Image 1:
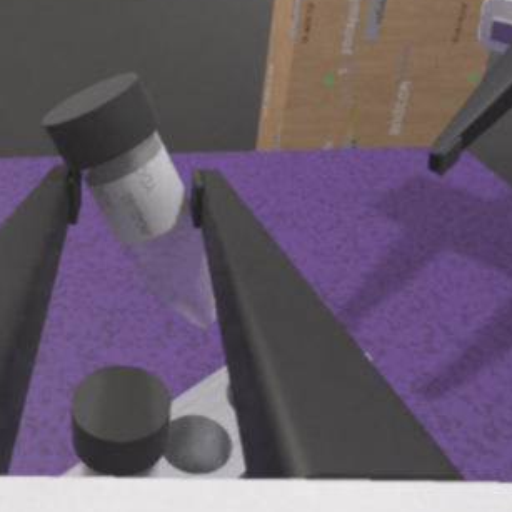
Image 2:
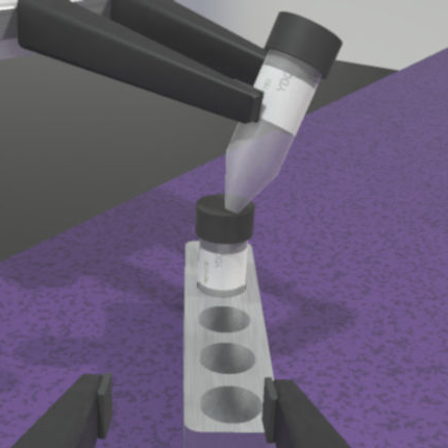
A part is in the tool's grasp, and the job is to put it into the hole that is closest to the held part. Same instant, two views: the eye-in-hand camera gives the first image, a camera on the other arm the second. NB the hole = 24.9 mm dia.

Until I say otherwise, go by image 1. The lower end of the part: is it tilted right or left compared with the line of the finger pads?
right

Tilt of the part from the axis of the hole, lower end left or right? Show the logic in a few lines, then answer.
Lower end at [205, 321]
50 mm back along its center line: [133, 182]
If it were straight, that would be at [220, 174]
The difference has a component of 86.5 px left
At about 3.7 px/mm, that's 86.5 / 3.7 = 23.4 mm
Its upper end leans asin(23.4 / 50) = 28° that way, so its lower end points right
Final answer: right

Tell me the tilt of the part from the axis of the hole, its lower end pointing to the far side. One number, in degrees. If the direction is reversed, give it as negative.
-2

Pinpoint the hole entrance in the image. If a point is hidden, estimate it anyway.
[195, 443]

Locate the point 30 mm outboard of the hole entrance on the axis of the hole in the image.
[202, 377]

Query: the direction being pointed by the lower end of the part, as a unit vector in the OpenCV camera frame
[0.42, 0.83, 0.35]

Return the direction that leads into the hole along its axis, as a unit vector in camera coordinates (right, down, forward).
[-0.04, 0.87, 0.48]

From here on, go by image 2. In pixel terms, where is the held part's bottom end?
[231, 210]

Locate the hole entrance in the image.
[224, 319]

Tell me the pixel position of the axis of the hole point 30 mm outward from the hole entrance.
[227, 260]

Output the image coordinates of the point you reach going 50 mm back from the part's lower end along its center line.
[282, 94]

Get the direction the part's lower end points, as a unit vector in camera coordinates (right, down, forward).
[-0.40, 0.87, 0.28]

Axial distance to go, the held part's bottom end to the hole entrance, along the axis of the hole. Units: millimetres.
52.7 mm

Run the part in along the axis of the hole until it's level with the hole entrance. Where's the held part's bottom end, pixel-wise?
[225, 318]

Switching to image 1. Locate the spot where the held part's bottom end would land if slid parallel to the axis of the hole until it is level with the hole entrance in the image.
[194, 442]
